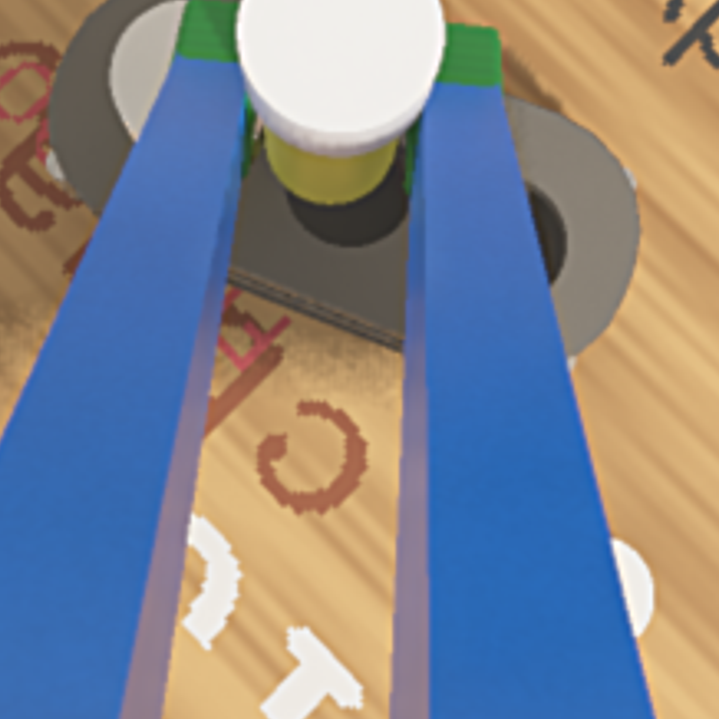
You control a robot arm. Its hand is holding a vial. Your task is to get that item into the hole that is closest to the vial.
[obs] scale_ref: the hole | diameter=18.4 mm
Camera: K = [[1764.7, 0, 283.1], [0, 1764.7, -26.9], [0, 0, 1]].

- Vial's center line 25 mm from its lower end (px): x=334, y=99
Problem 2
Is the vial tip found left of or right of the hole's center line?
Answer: Left
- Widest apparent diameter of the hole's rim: 132 px
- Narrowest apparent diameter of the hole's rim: 129 px
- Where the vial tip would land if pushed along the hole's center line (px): x=326, y=176
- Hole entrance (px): x=350, y=181
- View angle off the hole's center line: 9°
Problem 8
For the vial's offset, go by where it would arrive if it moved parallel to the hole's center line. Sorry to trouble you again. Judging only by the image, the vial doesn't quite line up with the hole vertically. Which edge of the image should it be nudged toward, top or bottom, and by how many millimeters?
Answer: Bottom, 0.7 mm
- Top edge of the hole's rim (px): x=349, y=116
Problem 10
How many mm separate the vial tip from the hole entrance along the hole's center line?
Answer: Hard to tell from nearly end-on: about 22 to 47 mm. A look from the side would settle it.
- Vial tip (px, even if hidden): x=330, y=140
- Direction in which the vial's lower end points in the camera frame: [0.01, 0.27, 0.96]
